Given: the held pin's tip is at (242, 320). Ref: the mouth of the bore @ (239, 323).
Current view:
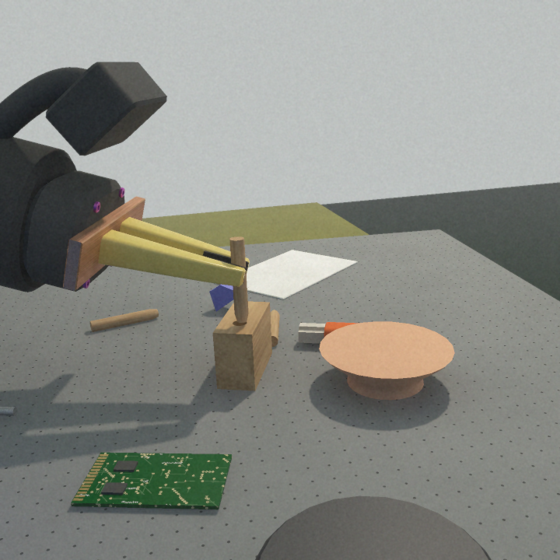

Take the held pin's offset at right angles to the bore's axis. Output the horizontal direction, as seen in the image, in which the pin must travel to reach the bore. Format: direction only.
left

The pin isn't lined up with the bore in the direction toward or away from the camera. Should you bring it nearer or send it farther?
Farther

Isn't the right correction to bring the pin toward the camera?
No
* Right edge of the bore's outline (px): (247, 322)
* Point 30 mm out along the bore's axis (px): (236, 266)
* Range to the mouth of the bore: 31.6 cm
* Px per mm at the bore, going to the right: 2.0
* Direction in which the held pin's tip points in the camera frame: [0.04, 0.94, 0.33]
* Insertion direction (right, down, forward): [0.04, 0.94, 0.33]
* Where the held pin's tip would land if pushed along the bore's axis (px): (242, 324)
